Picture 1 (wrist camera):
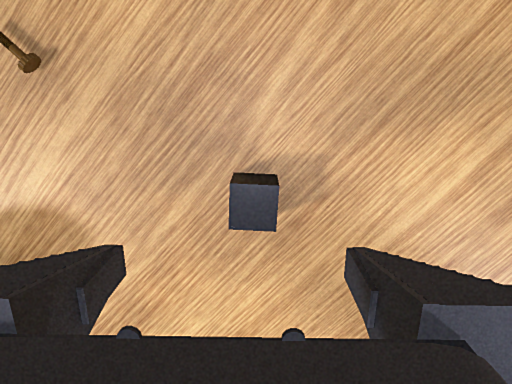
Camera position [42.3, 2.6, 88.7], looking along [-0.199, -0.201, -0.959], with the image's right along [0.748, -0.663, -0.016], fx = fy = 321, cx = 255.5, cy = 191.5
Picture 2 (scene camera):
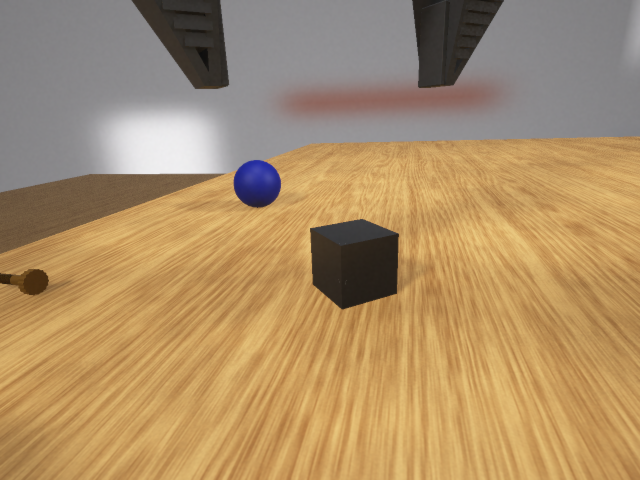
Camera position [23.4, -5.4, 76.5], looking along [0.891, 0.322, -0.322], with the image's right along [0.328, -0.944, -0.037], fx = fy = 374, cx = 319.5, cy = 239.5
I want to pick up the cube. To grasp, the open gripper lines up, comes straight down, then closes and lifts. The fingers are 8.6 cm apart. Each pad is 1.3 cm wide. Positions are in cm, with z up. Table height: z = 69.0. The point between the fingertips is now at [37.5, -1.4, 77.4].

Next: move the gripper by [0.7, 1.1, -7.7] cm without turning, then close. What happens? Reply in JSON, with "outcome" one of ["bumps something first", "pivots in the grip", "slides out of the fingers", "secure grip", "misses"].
{"outcome": "secure grip"}

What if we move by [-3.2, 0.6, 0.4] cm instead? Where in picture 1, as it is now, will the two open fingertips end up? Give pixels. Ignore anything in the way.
[56, 301] and [272, 304]

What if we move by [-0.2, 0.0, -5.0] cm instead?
[160, 217] and [319, 218]

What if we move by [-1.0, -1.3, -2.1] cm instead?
[149, 269] and [333, 271]

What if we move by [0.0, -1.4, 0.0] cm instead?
[151, 283] and [366, 285]

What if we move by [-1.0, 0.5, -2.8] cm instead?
[127, 237] and [306, 239]

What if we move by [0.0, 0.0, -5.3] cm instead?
[164, 213] and [320, 214]
